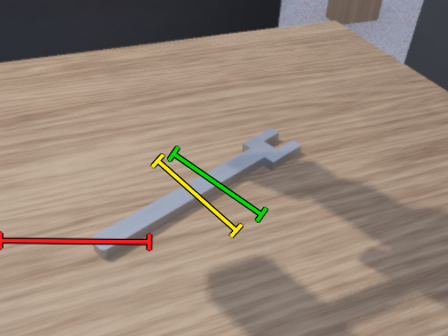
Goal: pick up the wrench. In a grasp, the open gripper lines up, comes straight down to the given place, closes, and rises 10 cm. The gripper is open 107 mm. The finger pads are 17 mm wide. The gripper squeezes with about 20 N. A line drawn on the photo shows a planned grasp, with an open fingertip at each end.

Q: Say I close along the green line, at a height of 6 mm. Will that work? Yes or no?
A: Yes
